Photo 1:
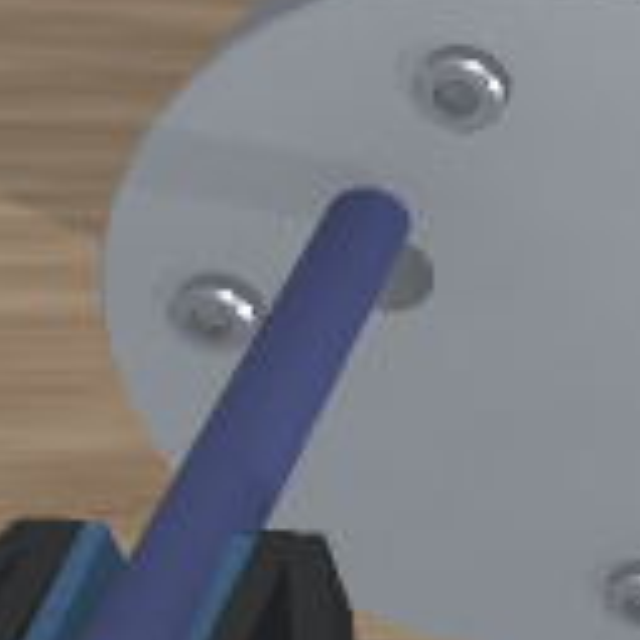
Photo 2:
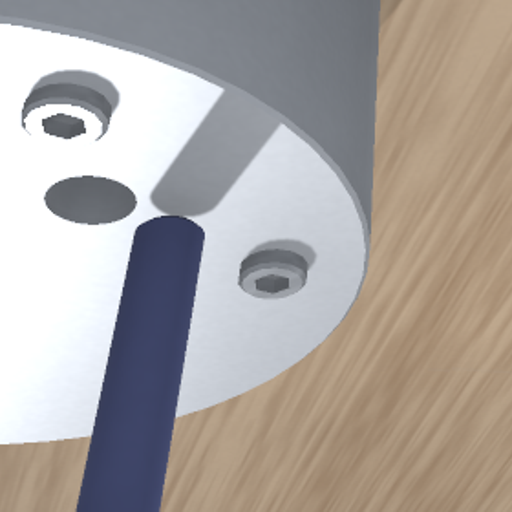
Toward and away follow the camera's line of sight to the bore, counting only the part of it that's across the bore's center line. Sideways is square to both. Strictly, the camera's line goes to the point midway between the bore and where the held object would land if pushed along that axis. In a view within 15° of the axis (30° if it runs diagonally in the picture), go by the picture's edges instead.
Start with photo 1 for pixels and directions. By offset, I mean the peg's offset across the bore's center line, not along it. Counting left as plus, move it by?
-2.5 mm
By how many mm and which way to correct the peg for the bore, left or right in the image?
2.5 mm right
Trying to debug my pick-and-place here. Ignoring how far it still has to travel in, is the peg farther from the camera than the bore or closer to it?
Closer
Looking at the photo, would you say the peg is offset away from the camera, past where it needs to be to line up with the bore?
No
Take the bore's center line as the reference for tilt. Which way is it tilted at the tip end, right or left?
left
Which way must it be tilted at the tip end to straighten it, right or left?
right
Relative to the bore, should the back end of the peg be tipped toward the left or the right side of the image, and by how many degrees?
Toward the left side, 2 degrees
